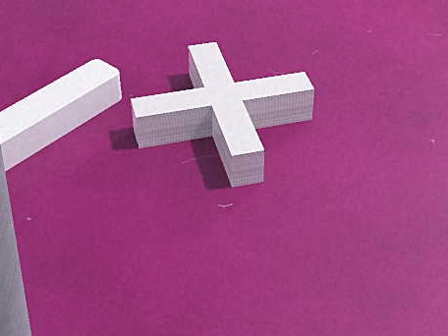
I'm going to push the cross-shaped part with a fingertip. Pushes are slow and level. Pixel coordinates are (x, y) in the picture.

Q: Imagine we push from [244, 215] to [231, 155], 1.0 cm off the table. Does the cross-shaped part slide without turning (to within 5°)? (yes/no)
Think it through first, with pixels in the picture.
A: In the picture, it goes mostly up.
The center of mass is at [223, 109].
The push's line passes through the center of mass.
Pushing up, through the center of mass, slides it with almost no turn.
Answer: yes
